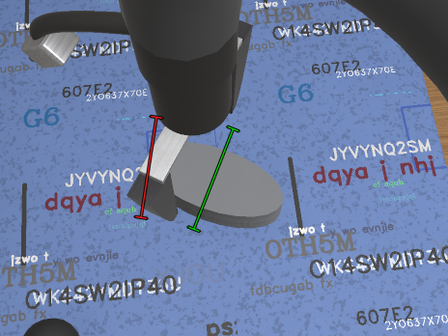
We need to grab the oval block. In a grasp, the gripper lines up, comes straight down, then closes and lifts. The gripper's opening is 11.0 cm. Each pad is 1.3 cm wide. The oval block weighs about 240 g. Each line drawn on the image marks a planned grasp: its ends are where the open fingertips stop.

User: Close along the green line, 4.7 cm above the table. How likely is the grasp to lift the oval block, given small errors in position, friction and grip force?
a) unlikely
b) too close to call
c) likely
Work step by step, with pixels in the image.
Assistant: Open fingertips: [193, 229] and [233, 128]
Way in: clear.
Between the pads: nothing. They close 0.9 cm short of it.
Answer: a
